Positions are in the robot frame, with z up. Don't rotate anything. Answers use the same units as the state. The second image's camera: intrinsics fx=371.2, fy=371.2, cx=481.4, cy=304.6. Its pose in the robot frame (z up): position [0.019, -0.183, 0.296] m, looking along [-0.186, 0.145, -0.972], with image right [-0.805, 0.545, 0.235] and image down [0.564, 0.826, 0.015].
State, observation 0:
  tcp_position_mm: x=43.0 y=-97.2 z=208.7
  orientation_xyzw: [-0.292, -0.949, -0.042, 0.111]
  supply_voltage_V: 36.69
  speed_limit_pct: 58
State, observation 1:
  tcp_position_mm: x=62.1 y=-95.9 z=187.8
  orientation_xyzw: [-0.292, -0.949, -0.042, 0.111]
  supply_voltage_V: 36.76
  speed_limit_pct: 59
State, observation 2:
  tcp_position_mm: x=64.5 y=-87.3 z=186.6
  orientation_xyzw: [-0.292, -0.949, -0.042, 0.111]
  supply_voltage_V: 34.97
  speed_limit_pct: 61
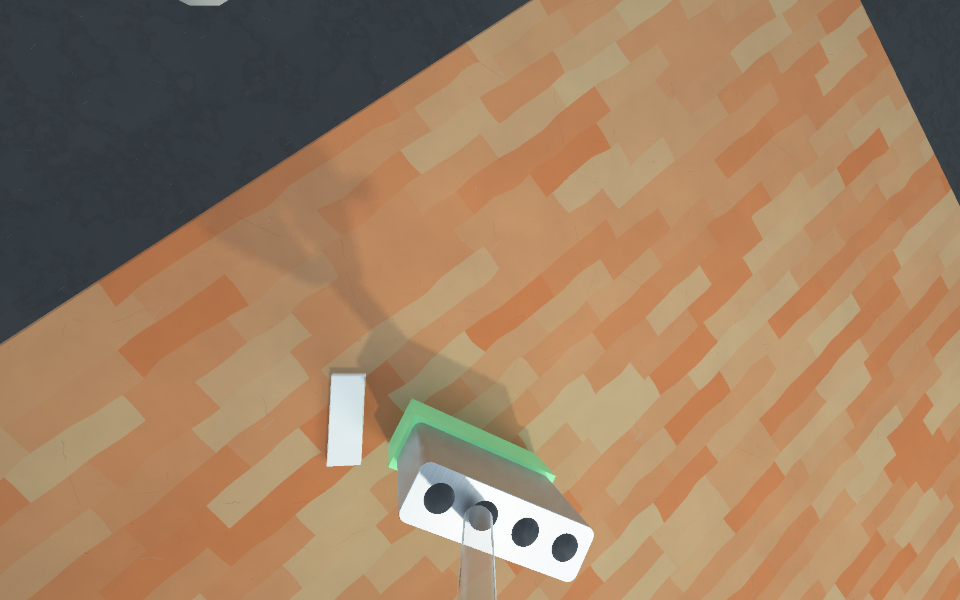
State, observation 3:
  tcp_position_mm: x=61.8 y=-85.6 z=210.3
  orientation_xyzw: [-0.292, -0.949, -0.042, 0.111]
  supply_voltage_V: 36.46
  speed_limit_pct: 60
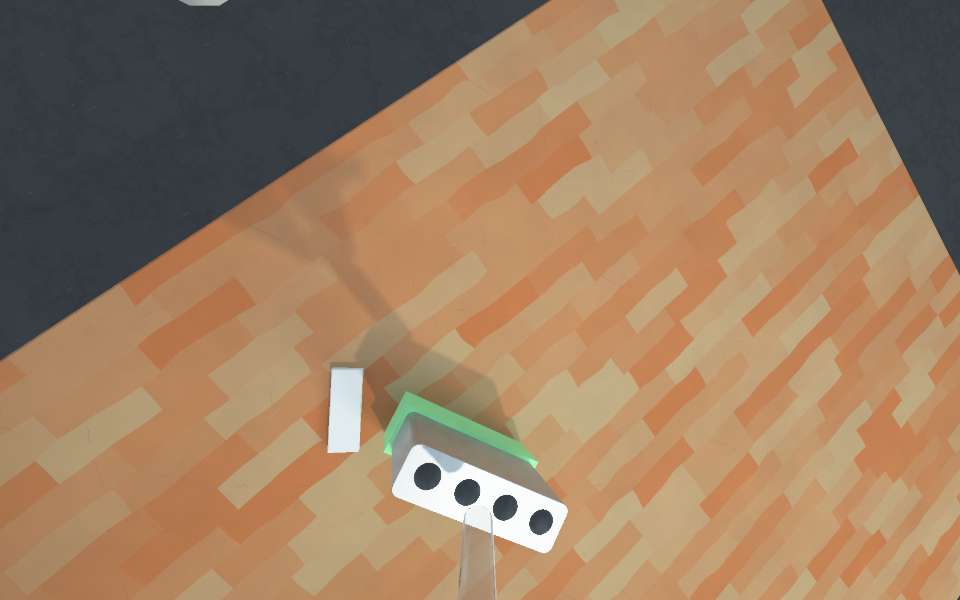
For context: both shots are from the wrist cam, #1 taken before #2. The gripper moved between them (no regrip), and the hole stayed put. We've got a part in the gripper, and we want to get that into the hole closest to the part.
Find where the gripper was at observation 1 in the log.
x=62.1 y=-95.9 z=187.8

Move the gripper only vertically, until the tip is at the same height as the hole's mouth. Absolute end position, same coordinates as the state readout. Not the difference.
x=61.8 y=-85.6 z=182.5

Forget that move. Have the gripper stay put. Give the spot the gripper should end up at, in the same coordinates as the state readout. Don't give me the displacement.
x=61.8 y=-85.6 z=210.3
